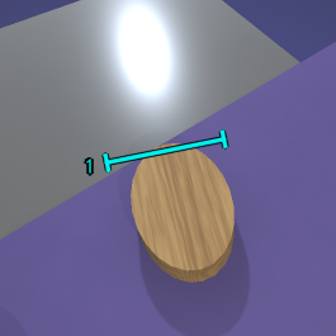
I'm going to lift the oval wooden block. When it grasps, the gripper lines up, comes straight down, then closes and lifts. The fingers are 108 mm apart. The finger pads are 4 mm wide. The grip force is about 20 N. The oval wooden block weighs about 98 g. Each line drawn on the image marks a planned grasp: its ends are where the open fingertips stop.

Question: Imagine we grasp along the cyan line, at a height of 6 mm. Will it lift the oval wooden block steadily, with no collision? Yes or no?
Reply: No
